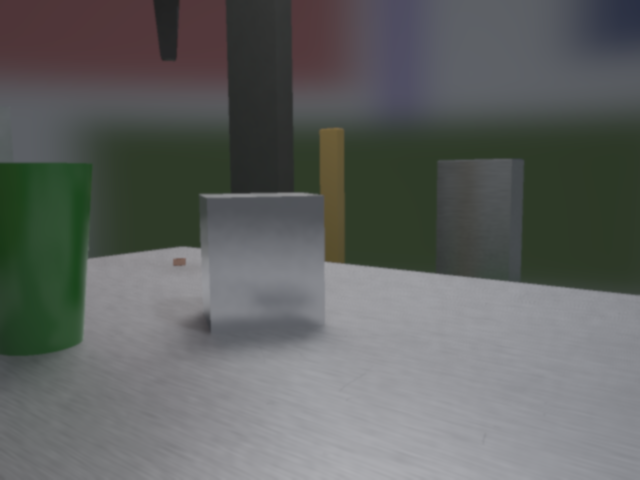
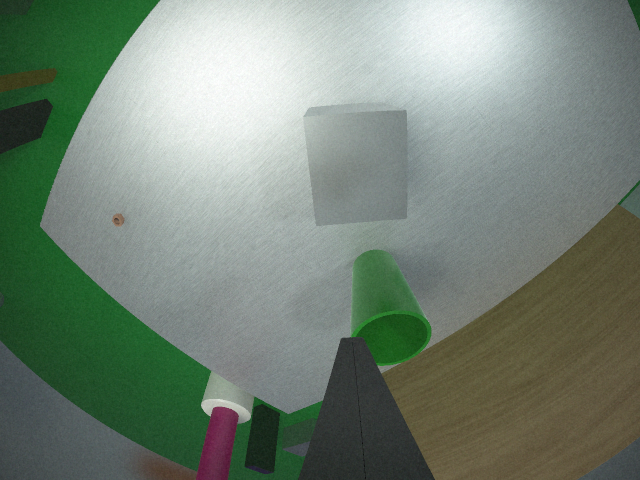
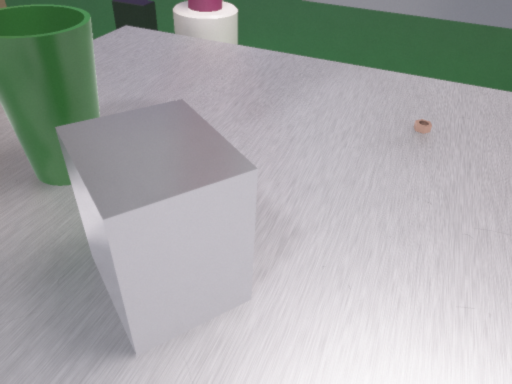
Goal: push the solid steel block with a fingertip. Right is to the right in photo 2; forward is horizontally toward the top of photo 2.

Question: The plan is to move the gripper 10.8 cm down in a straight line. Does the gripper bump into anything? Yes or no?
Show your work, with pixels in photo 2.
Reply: Path of the gripper's tip: [351, 342] to [340, 232]
Height above the table: 16.8 cm to 6.0 cm
Nothing is in the way.
Answer: No
